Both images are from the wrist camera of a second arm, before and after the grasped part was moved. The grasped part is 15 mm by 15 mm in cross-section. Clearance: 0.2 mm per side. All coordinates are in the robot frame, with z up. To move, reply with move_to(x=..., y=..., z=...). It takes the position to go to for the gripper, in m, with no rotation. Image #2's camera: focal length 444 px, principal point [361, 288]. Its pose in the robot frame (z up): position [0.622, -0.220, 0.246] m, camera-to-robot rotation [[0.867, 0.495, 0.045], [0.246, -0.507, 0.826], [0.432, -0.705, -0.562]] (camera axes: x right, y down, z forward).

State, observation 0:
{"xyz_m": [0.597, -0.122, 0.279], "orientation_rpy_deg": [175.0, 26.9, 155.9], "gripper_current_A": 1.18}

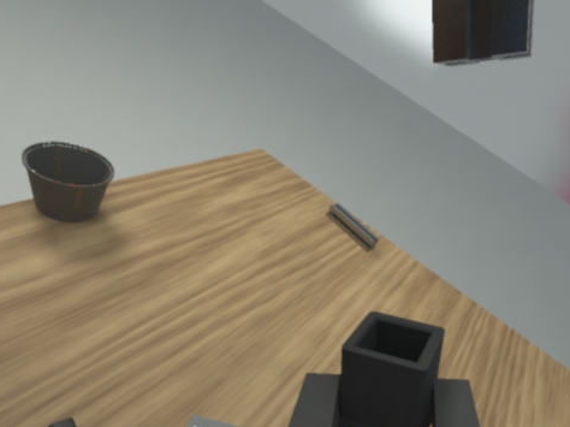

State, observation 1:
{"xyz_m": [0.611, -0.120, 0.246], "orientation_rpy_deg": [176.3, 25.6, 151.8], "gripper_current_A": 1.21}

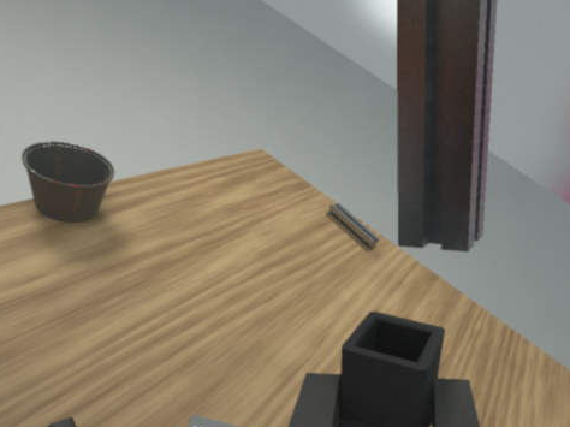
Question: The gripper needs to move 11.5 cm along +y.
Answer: move_to(x=0.611, y=-0.005, z=0.246)

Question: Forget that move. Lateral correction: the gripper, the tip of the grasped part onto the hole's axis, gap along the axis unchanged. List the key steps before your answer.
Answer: Now at [0.611, -0.120, 0.246]
Move by [-0.007, 0.001, -0.003]
x: 0.611 - 0.007 = 0.604
y: -0.120 + 0.001 = -0.119
z: 0.246 - 0.003 = 0.243
Final answer: move_to(x=0.604, y=-0.119, z=0.243)

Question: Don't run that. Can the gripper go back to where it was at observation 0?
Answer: move_to(x=0.597, y=-0.122, z=0.279)
